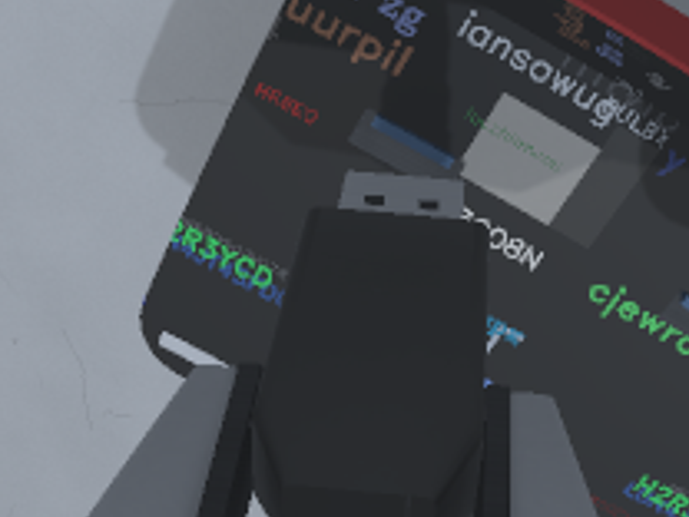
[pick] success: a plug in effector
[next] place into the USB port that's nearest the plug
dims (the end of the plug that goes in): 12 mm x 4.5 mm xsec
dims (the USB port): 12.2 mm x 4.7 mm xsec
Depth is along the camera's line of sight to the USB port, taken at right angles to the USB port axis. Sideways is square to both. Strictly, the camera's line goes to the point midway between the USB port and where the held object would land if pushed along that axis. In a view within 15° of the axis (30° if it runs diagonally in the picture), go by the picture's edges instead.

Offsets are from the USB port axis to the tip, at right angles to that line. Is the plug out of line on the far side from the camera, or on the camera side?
On the far side from the camera, 1 mm.

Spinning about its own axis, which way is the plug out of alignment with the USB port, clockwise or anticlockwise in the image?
It's out anticlockwise.

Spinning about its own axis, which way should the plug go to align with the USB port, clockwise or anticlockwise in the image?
It should go clockwise.

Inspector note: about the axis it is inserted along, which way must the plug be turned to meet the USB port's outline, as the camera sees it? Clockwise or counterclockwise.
clockwise

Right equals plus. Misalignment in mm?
2 mm

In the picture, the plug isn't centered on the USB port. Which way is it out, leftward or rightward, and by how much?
Rightward, 2 mm

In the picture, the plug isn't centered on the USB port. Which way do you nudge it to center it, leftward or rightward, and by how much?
Leftward, 2 mm

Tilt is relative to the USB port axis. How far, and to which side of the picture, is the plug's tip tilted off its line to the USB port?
7.7° to the left

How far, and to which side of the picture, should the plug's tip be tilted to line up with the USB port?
7.7° to the right

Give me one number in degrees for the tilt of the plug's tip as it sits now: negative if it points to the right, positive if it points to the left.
+7.7°
